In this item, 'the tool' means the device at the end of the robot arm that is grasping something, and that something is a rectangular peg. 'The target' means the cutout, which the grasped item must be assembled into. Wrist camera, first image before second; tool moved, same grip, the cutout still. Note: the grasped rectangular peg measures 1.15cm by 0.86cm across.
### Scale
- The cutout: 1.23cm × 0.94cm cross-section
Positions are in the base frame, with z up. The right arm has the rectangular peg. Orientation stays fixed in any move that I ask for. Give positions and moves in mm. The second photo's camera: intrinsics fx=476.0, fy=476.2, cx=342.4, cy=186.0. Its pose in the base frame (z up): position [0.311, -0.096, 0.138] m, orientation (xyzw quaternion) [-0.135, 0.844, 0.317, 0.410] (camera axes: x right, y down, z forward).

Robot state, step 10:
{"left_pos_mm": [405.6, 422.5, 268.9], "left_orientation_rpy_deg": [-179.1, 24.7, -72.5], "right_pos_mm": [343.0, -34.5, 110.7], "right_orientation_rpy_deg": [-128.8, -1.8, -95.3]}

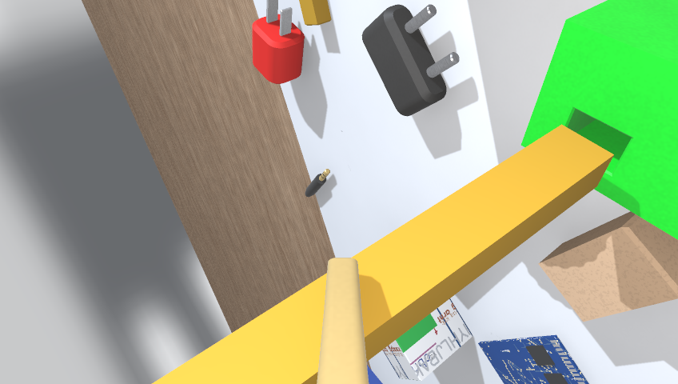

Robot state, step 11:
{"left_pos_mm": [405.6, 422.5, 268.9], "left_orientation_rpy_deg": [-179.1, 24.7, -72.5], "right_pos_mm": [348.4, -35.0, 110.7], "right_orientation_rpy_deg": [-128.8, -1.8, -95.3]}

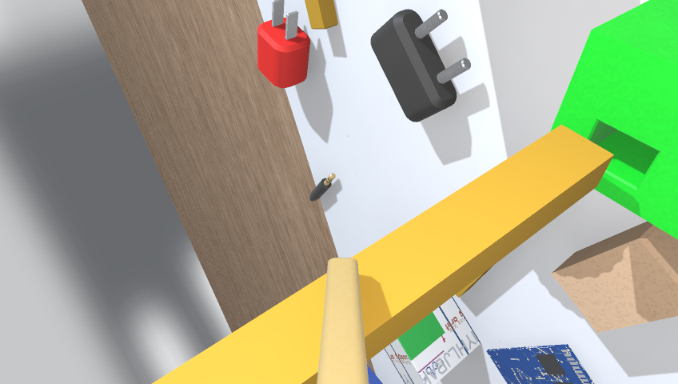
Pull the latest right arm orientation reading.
[-128.8, -1.8, -95.3]
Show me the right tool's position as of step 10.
[343.0, -34.5, 110.7]
